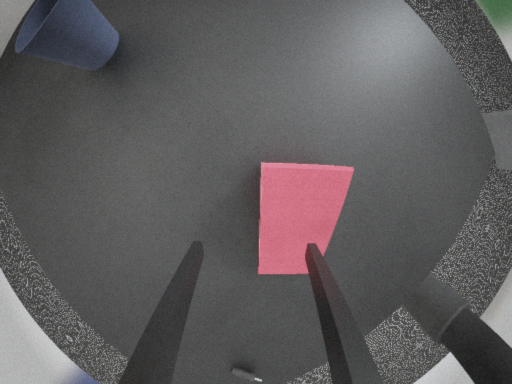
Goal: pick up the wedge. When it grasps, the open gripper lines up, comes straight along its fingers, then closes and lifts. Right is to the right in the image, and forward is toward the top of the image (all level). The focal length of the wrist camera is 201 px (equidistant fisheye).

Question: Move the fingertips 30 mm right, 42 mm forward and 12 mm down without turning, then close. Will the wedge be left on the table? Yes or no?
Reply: No
